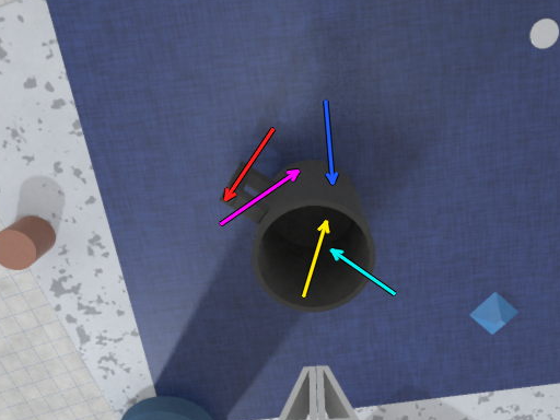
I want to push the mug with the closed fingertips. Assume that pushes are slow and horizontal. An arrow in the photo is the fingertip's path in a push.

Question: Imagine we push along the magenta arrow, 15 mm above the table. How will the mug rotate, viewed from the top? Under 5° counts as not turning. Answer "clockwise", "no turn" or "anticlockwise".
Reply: clockwise
